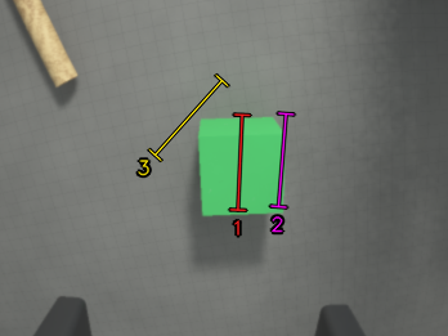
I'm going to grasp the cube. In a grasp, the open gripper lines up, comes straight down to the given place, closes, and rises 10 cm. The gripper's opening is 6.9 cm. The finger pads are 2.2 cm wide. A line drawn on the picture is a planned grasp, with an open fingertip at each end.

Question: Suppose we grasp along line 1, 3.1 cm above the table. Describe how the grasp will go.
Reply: It's held firmly, and lifts cleanly.
